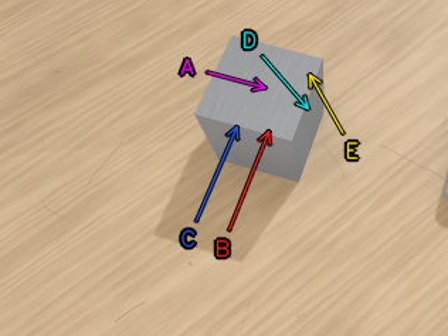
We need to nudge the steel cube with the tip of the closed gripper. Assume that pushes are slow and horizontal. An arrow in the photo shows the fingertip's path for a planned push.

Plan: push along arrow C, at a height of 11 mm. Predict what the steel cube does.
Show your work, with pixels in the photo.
The push goes from (196, 220) to (237, 126).
In the photo, it goes mostly up.
The center of mass is at (267, 112). Projected to the push's height, it's at (270, 126).
The push's line passes left of the center of mass.
Pushing up, left of the center of mass, turns it clockwise.
Answer: It slides, and turns clockwise by about 35° (seen from above).
